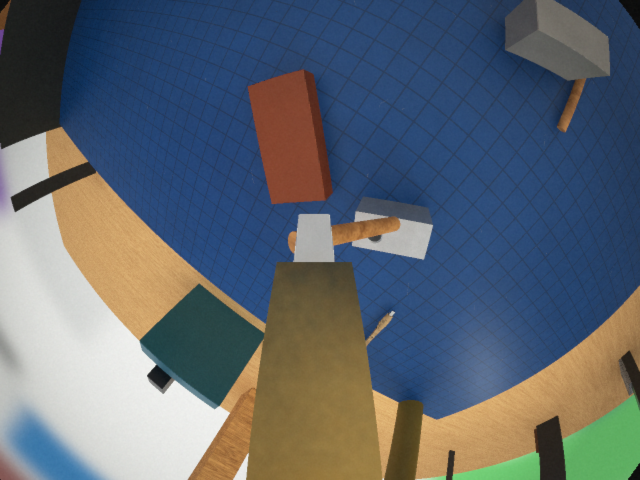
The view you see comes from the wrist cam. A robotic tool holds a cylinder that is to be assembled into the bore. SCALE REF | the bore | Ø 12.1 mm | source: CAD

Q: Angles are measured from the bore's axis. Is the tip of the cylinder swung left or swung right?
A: It's swung right.
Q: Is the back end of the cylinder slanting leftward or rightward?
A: It slants leftward.
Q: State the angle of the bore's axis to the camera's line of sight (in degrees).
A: 26
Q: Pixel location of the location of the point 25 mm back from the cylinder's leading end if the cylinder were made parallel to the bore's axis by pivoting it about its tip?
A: (392, 240)
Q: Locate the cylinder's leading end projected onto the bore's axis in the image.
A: (369, 251)
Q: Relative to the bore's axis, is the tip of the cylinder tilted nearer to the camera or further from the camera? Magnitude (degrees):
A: 10° further
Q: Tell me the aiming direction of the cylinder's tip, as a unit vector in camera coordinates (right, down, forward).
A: [0.76, -0.16, 0.63]
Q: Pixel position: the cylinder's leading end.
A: (394, 223)
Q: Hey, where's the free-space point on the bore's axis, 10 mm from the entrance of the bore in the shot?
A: (372, 241)
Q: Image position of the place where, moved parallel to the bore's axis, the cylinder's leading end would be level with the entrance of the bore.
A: (395, 210)
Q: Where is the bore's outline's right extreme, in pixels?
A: (381, 237)
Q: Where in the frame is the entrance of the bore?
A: (374, 235)
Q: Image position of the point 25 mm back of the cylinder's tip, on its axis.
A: (372, 227)
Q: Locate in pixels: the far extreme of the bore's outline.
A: (372, 242)
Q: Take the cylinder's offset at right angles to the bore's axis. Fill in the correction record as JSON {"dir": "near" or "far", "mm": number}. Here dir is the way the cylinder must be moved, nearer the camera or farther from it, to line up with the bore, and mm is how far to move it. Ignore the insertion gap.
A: {"dir": "far", "mm": 24.8}
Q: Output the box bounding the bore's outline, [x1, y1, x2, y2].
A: [366, 228, 381, 242]
